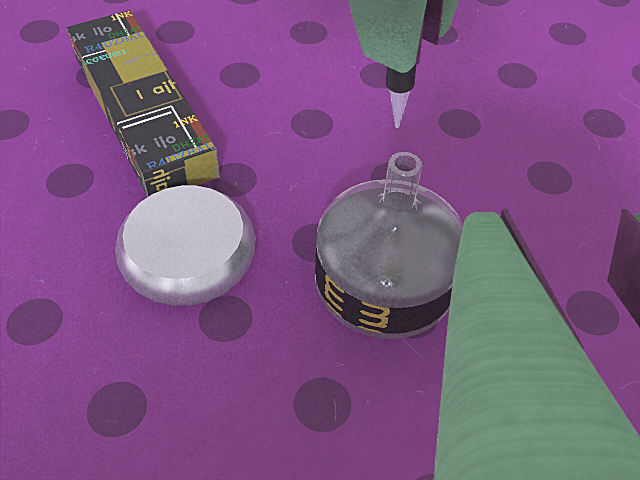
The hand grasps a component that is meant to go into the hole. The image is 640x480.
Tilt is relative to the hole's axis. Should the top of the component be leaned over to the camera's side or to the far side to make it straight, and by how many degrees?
To the far side, 4 degrees.
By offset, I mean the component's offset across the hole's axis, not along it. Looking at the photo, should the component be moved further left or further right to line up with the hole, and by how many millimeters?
Further right, 4.5 mm
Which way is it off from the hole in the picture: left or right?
Left
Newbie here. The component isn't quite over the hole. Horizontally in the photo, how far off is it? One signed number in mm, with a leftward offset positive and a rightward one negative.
+4.5 mm
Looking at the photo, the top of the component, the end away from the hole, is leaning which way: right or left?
left
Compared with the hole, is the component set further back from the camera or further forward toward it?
Further back
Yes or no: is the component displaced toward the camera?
No
